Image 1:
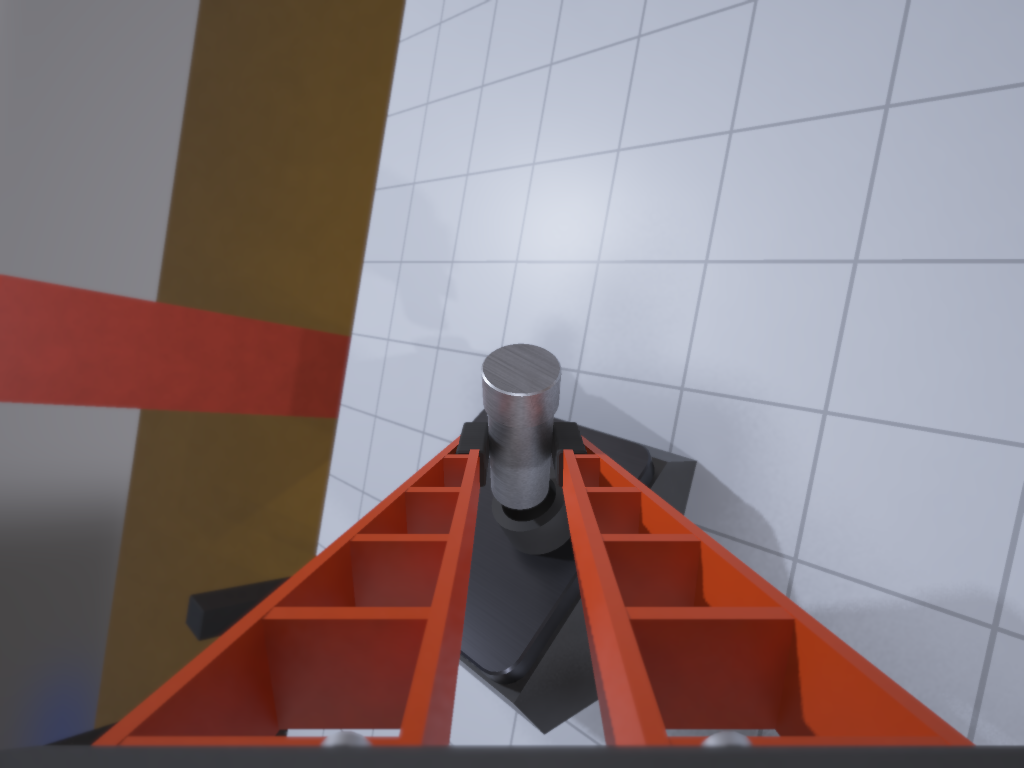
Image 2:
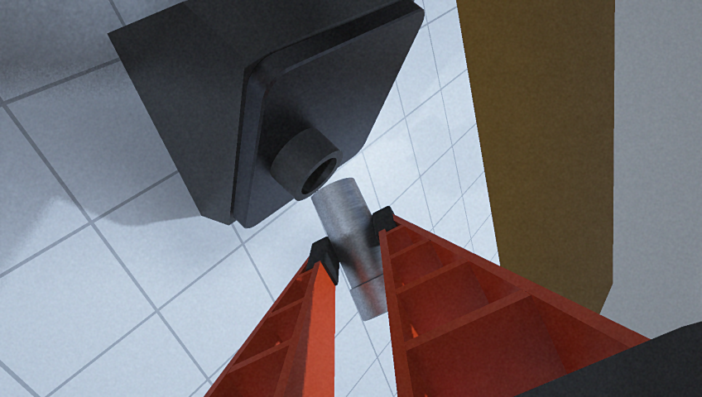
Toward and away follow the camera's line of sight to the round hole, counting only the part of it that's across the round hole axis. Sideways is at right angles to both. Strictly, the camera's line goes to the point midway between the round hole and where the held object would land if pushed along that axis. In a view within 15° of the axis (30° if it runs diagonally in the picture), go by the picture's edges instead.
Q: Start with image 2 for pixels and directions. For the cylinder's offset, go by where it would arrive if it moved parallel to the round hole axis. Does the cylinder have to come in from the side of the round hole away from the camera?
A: No
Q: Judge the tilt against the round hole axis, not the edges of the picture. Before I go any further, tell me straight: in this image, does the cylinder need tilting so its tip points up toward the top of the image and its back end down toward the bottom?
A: No
